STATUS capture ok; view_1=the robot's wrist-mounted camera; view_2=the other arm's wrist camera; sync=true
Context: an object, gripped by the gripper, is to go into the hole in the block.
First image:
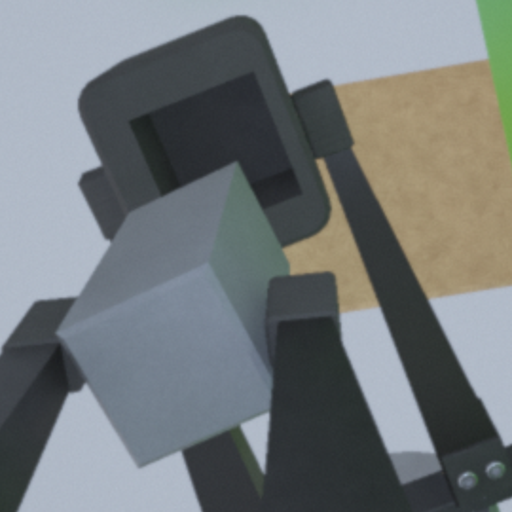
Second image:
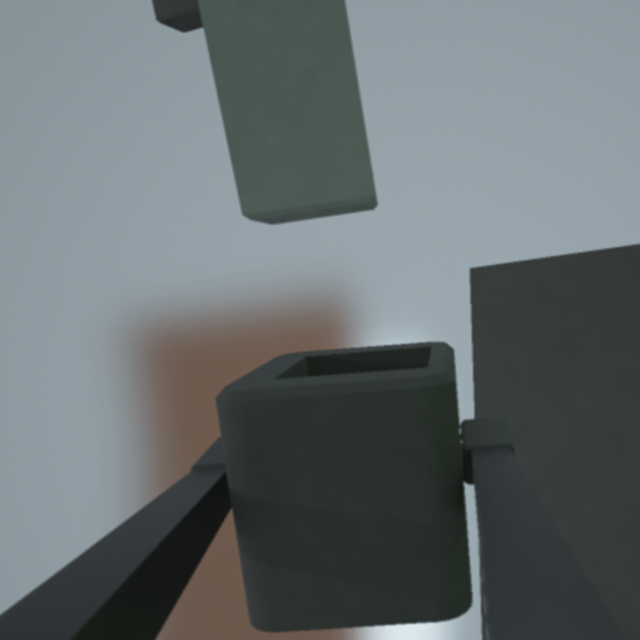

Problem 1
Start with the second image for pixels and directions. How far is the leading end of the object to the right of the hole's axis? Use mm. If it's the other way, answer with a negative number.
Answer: -5.3

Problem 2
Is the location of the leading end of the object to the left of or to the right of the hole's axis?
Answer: Left

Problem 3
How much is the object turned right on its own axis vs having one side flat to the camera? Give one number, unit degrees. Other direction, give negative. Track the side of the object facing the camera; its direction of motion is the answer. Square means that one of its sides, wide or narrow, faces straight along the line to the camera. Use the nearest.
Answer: -6

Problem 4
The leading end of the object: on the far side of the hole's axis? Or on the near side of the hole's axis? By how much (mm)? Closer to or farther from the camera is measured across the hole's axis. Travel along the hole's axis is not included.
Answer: 8.3 mm to the near side

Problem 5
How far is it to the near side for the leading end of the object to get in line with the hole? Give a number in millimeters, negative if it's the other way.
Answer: -8.3

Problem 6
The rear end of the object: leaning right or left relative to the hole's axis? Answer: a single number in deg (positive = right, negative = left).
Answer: -4

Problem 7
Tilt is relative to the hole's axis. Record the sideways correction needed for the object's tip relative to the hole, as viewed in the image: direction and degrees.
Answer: Left, 4°

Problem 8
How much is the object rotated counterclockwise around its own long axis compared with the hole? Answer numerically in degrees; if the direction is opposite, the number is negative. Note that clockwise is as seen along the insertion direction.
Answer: +5

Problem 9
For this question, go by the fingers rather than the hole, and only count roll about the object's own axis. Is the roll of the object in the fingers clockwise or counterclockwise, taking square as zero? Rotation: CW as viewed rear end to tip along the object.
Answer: Counterclockwise
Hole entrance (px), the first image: (216, 158)
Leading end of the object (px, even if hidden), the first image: (211, 237)
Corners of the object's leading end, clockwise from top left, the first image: (137, 213), (235, 166), (283, 261), (188, 304)
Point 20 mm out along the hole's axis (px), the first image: (213, 176)
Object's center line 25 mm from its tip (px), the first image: (197, 284)
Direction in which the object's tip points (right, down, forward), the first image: [-0.01, -0.28, 0.96]
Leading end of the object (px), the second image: (317, 214)
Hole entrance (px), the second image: (360, 361)
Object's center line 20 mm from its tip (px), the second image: (297, 102)
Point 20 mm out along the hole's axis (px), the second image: (350, 265)
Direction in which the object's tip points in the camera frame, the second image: [0.15, 0.96, 0.22]
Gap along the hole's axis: 29.9 mm
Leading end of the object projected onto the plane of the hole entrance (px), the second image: (335, 370)
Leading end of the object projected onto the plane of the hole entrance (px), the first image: (216, 201)
